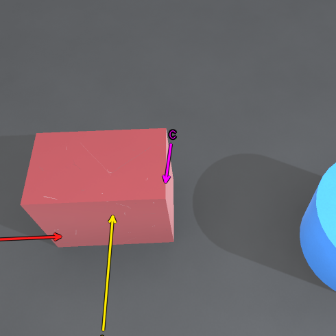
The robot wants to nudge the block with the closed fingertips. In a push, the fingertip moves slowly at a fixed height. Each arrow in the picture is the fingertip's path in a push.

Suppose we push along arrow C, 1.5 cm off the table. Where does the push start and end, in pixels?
From (170, 144) to (165, 181)

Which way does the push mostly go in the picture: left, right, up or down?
down

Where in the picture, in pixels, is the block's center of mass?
(109, 190)

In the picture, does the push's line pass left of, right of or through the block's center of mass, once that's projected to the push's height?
Right of it

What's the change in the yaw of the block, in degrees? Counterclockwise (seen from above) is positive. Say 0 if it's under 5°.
-21
